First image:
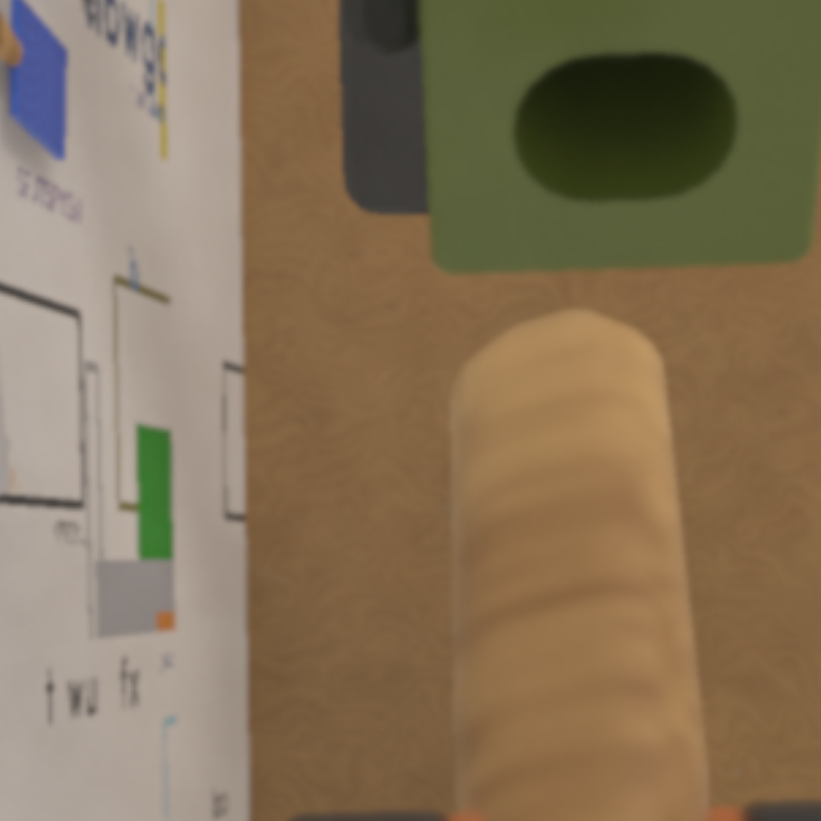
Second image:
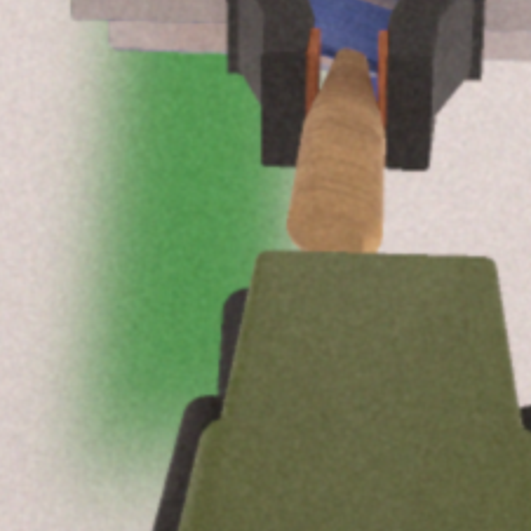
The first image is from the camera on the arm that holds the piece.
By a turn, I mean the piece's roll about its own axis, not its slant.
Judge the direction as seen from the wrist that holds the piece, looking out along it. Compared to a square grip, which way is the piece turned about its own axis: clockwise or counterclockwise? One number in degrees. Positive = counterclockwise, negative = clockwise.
18

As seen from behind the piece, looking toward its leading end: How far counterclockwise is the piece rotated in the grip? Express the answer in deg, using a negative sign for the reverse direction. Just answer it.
18

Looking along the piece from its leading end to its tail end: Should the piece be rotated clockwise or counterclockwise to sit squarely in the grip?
counterclockwise

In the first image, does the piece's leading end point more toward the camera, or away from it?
away

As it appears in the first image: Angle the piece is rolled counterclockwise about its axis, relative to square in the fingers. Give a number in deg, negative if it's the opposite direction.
18
